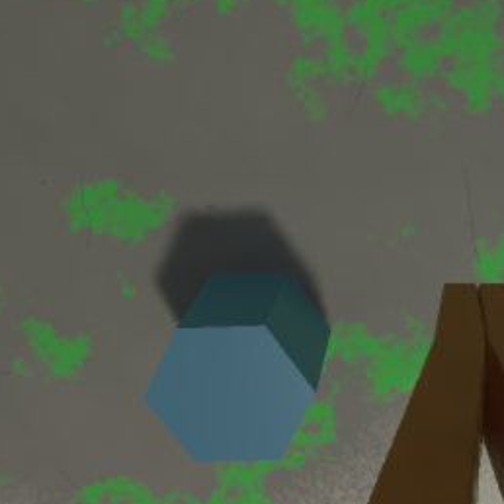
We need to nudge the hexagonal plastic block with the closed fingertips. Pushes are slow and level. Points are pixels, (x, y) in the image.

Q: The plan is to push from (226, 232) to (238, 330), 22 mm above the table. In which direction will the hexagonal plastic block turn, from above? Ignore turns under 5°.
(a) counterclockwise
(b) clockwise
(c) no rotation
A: c
